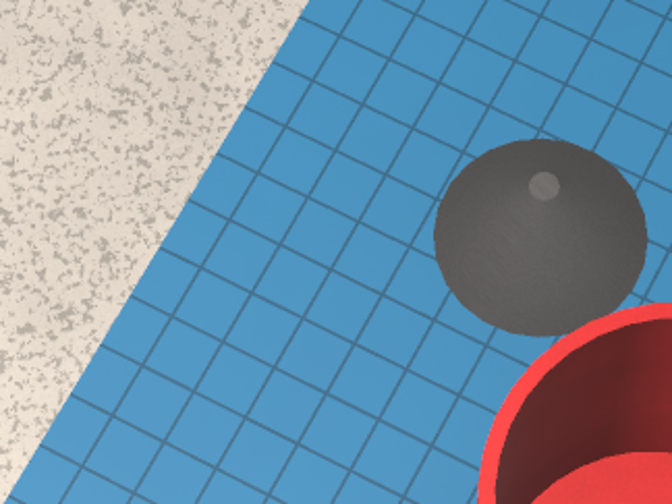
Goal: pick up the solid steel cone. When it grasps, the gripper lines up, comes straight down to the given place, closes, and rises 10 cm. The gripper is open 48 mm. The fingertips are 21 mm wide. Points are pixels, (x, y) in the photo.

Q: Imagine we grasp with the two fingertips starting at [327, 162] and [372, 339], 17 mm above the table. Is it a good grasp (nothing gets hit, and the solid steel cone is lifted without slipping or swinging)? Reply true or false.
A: false
